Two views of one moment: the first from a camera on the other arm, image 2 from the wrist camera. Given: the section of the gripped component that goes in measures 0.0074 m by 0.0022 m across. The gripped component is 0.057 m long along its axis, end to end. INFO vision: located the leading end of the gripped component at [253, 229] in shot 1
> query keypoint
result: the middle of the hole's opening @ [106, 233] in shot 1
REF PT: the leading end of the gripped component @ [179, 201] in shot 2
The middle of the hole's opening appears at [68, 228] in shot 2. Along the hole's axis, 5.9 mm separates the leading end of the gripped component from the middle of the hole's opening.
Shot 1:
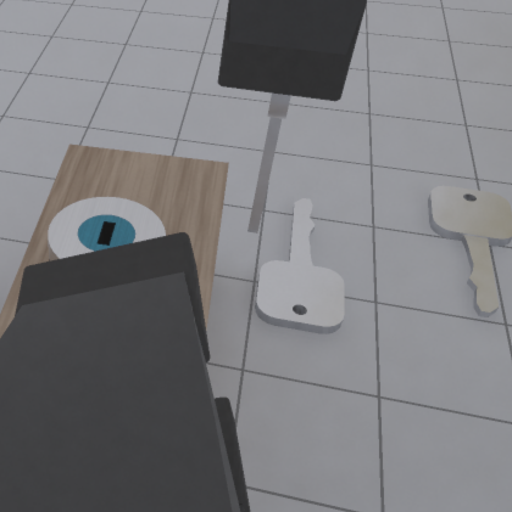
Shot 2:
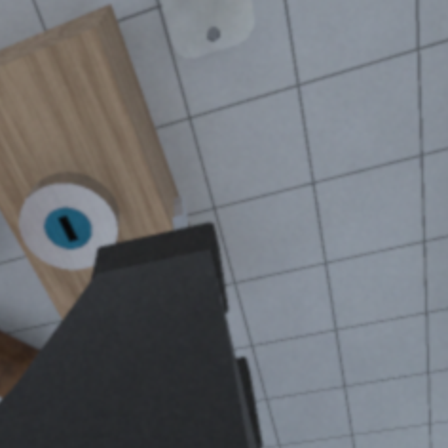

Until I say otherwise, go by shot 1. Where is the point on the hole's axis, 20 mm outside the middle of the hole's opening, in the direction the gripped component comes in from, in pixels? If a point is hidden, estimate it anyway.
[108, 162]

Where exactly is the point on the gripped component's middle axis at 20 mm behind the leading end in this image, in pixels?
[268, 153]

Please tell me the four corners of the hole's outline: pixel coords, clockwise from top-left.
[103, 221], [116, 222], [109, 245], [96, 244]

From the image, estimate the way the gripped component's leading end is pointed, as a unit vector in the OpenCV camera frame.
[0.03, 0.72, 0.69]

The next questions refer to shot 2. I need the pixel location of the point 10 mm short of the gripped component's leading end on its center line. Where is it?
[180, 221]

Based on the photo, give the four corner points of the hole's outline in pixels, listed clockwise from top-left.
[57, 217], [66, 214], [79, 239], [69, 242]

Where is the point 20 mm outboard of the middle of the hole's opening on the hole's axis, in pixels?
[54, 271]

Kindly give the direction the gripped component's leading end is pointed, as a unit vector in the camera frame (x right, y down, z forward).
[0.07, -0.56, 0.83]

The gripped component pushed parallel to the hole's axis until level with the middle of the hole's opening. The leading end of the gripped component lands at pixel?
[179, 190]

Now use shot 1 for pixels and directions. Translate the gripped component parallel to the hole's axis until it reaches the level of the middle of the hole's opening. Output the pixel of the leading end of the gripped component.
[249, 249]

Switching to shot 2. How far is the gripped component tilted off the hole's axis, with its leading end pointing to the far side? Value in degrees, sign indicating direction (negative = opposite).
0

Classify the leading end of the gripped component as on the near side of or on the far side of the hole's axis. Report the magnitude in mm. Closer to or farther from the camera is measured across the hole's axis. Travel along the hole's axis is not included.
16.9 mm to the near side

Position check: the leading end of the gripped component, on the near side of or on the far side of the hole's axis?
Near side

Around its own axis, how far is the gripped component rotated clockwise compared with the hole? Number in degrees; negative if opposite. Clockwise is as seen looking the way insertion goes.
4

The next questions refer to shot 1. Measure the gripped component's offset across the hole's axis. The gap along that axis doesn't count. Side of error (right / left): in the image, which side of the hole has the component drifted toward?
Right

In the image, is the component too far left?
No
